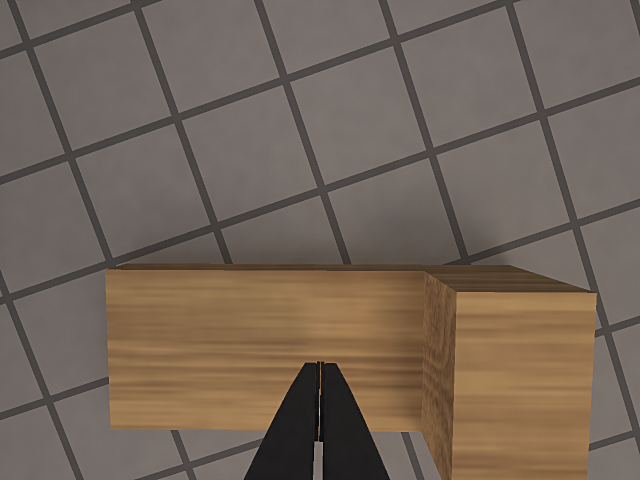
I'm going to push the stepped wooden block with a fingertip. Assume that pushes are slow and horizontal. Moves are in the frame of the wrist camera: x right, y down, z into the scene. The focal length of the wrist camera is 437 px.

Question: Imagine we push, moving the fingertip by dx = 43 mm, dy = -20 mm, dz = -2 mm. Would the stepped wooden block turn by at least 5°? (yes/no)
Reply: no

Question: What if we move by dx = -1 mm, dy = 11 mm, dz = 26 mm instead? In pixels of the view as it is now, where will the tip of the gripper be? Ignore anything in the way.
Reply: (317, 382)
